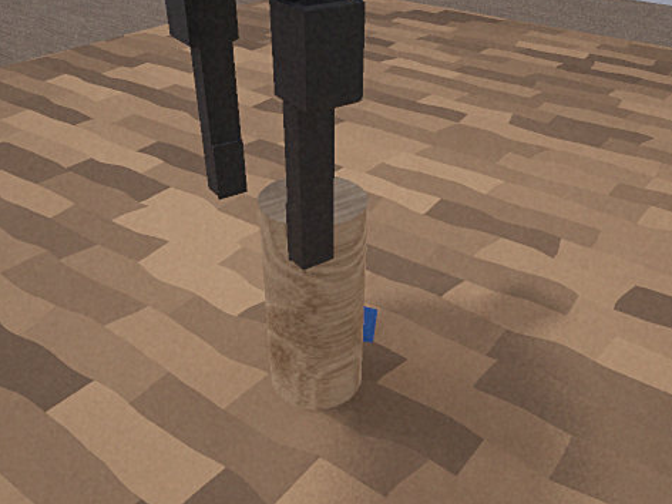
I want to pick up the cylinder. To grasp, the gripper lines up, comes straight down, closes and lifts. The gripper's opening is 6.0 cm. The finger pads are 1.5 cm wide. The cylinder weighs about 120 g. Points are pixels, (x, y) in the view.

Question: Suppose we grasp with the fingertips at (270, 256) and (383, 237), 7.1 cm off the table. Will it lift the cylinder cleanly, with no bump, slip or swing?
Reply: No
